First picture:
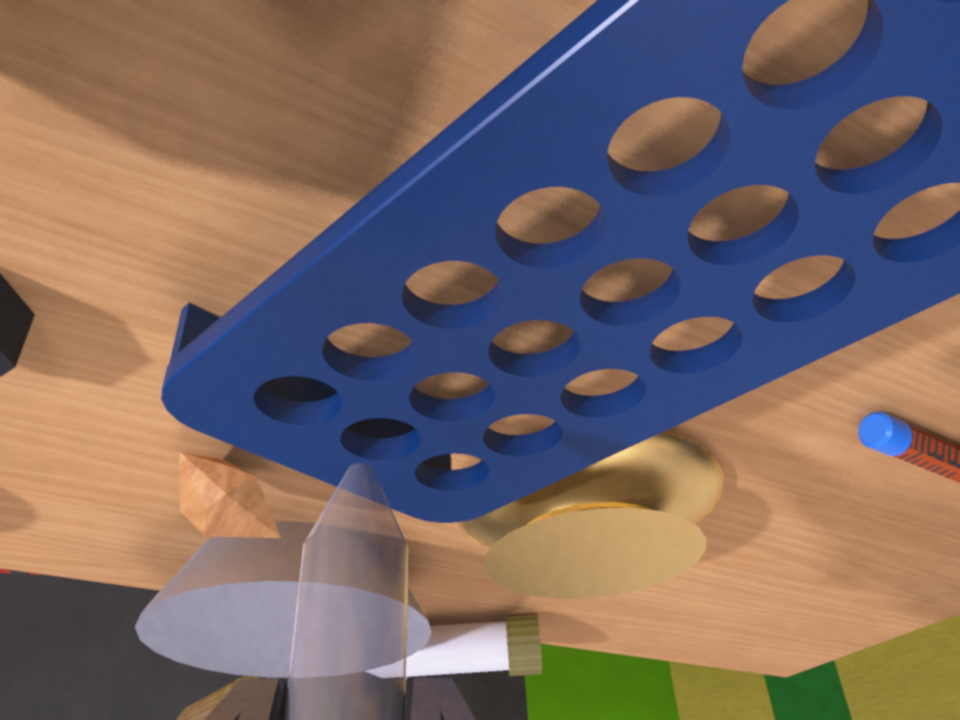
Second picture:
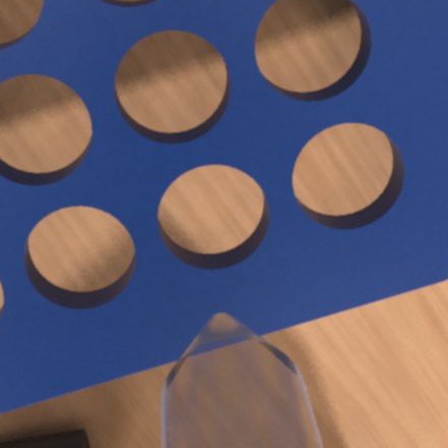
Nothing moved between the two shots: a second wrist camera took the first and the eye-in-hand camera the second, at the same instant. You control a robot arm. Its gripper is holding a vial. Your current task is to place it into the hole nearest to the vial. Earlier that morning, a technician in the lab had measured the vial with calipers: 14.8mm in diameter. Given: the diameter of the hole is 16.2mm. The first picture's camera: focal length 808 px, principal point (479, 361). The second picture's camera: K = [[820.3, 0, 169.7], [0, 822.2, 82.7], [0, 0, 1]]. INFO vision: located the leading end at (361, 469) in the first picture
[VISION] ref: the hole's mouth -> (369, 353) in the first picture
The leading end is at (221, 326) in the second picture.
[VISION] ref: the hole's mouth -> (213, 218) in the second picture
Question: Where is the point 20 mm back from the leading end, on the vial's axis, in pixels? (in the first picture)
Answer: (353, 595)

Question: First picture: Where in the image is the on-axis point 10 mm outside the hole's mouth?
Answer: (367, 400)

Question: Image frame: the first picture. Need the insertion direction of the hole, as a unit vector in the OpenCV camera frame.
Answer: [-0.05, -0.80, 0.60]

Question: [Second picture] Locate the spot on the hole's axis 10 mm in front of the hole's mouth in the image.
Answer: (220, 248)

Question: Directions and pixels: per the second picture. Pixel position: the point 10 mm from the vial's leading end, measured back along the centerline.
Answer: (230, 381)

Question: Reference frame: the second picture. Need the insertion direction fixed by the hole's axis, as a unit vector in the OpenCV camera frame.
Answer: [-0.04, -0.24, 0.97]

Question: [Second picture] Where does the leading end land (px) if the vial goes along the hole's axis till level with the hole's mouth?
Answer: (204, 237)

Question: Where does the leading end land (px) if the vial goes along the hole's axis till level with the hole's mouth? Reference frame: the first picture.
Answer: (366, 341)

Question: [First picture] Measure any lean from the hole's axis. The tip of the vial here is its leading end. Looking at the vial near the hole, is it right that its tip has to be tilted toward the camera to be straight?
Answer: Yes

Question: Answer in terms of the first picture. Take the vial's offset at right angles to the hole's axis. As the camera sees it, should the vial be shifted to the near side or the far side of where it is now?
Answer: the far side

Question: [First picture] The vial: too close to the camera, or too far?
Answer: Too close
